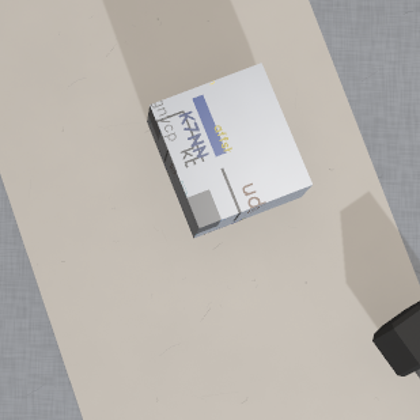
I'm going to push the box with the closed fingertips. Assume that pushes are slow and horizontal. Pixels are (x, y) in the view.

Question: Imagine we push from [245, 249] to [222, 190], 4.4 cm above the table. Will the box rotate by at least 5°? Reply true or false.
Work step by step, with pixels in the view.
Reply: In the view, it goes mostly up.
The center of mass is at [227, 152]. Projected to the push's height, it's at [230, 146].
The push's line passes left of the center of mass.
Pushing up, left of the center of mass, turns it clockwise.
Answer: true
